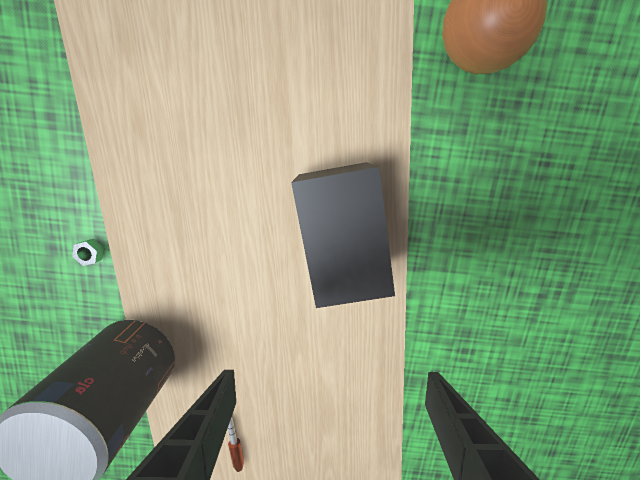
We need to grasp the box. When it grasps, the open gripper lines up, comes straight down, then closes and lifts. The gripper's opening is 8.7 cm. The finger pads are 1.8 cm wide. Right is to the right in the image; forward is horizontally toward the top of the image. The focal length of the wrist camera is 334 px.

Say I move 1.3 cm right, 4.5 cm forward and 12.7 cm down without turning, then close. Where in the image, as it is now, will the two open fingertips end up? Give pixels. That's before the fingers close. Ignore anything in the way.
(289, 225) and (400, 226)

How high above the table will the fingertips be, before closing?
1.9 cm

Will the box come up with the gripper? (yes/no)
yes

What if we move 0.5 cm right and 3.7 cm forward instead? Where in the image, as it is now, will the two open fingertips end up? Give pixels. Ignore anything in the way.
(240, 313) and (444, 315)

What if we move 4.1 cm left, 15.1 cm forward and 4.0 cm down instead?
(144, 41) and (337, 41)
